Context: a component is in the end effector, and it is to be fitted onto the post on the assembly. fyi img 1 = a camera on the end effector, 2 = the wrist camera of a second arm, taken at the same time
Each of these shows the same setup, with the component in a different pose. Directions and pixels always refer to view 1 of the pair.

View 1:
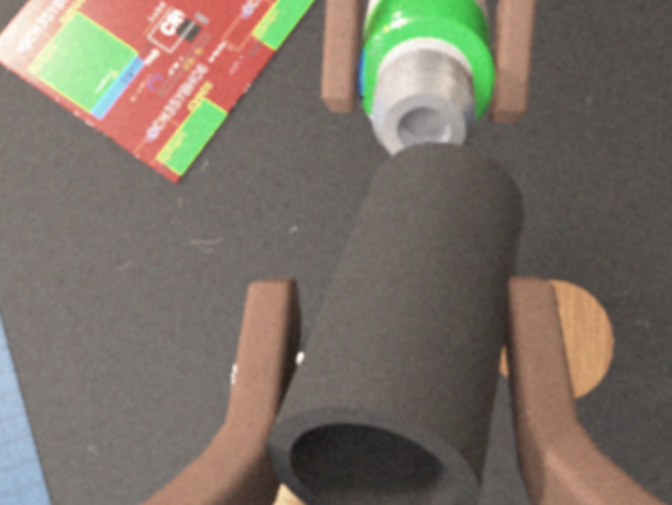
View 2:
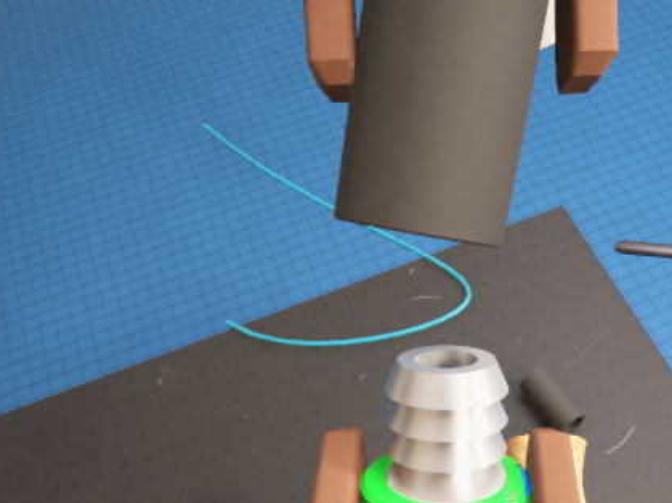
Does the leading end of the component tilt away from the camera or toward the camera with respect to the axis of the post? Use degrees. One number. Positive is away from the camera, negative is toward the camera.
-5

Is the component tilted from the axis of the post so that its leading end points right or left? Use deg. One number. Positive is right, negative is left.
10

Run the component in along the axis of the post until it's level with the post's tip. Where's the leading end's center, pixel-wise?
(445, 148)

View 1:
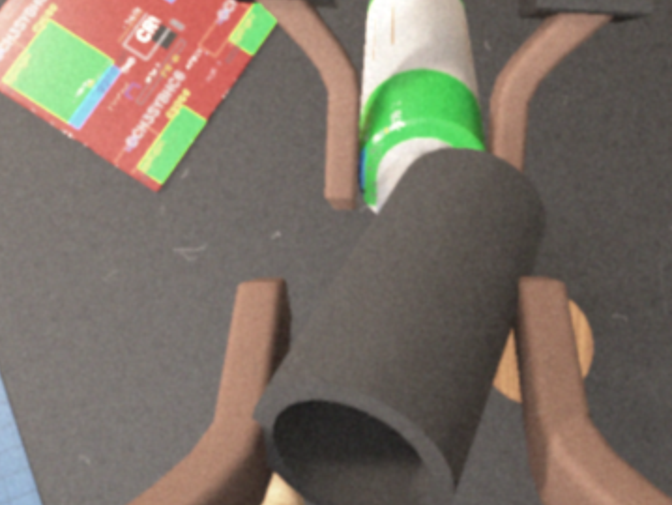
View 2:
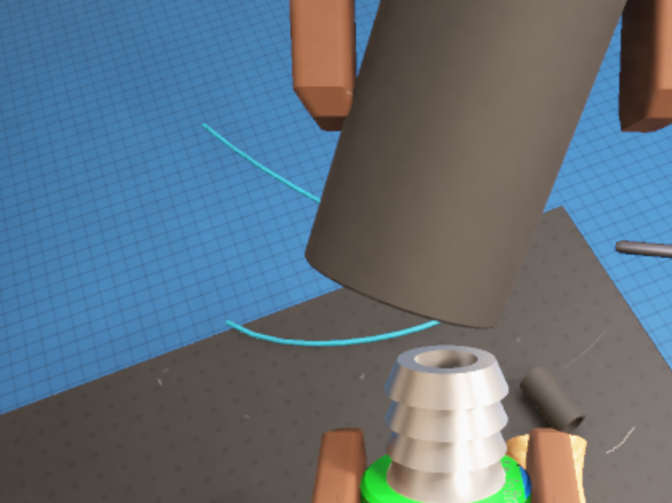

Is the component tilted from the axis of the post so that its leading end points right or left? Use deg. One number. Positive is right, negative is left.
20

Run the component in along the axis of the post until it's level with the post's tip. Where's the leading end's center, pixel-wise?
(464, 165)

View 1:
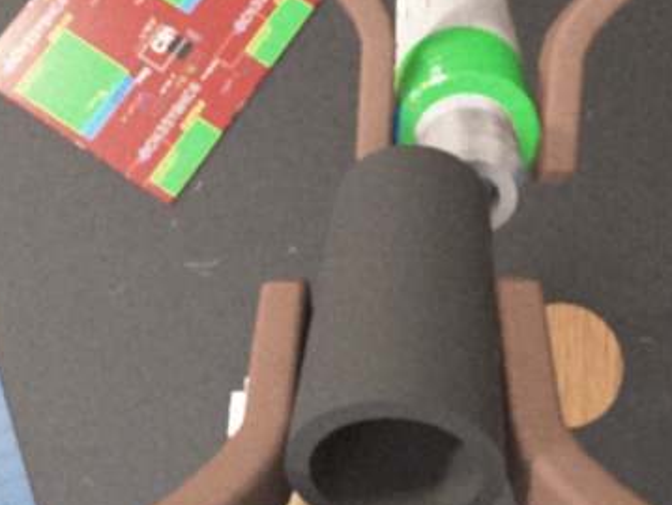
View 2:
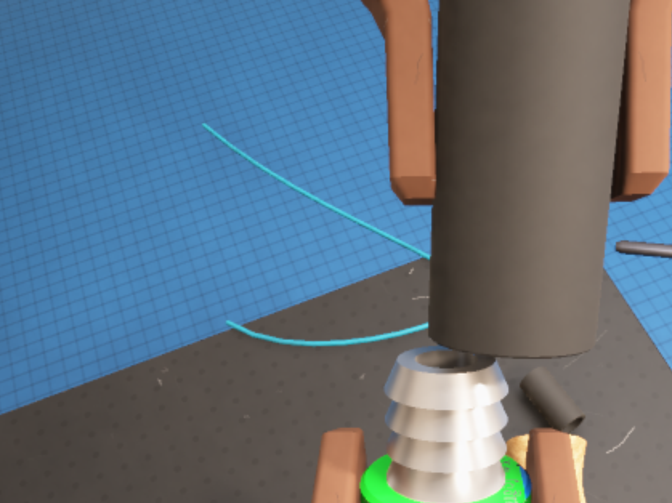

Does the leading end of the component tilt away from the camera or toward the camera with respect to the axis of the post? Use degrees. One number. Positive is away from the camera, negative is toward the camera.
-3

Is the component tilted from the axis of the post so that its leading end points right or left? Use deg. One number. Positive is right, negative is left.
2

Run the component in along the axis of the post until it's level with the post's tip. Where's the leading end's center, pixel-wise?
(412, 198)

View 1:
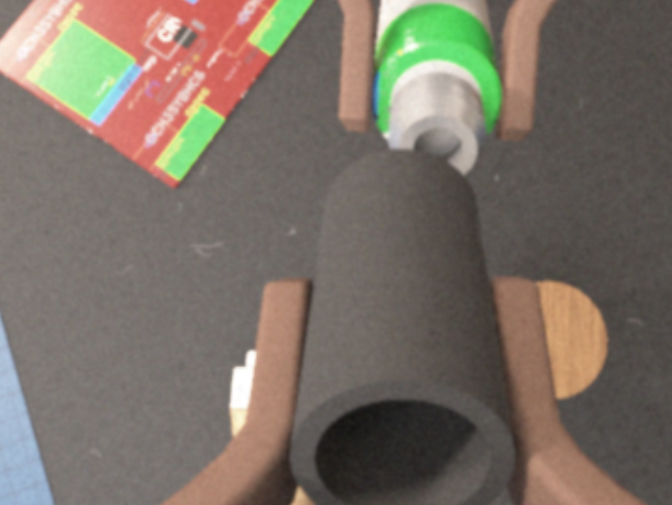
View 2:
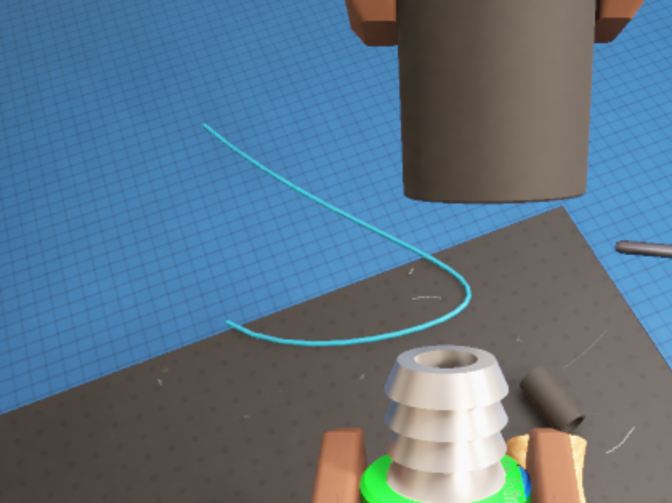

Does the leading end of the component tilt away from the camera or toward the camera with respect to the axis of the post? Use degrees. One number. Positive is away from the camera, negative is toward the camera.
1

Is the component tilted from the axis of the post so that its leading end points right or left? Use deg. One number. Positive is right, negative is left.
-1

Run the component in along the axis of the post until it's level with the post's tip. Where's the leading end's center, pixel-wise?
(404, 141)

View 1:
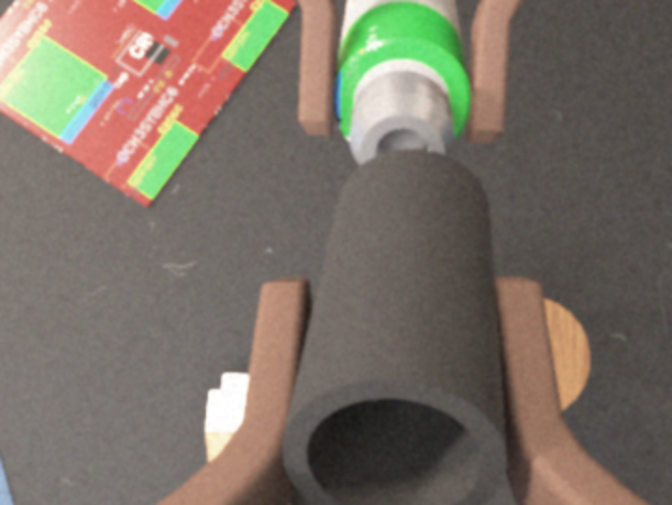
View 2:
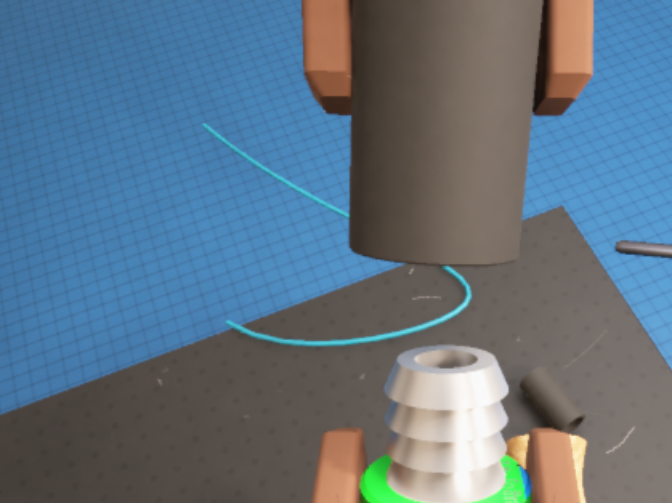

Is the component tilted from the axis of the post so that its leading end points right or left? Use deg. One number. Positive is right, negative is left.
3

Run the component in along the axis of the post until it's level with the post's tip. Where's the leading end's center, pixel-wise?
(412, 167)
